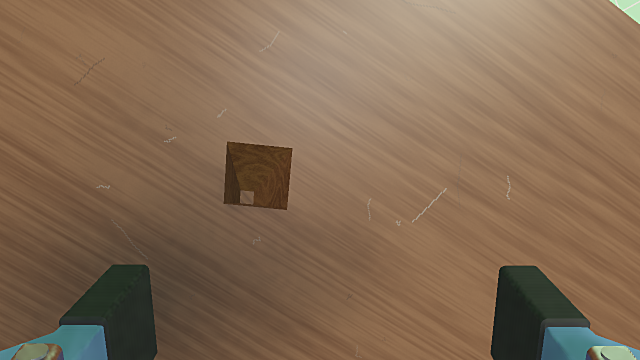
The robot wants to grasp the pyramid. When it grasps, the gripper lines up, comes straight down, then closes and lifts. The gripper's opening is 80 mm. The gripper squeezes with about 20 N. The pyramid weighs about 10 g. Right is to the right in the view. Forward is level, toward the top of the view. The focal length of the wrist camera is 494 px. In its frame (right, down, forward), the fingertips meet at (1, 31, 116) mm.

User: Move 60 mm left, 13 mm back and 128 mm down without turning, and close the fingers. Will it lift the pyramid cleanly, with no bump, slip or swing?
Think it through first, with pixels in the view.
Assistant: Open fingertips: (121, 199) and (283, 200)
Their height above the table: 19 mm
Way in: clear.
The fingers overlap it by 18 mm from their tips.
Width at the pads: 18 mm
Once gripped, the pads press on it about 20° from head-on.
Weight: about 10 g
Center of mass: (254, 182), 3 mm horizontally from the middle of where it's gripped
The pads can hold that.
Answer: Yes
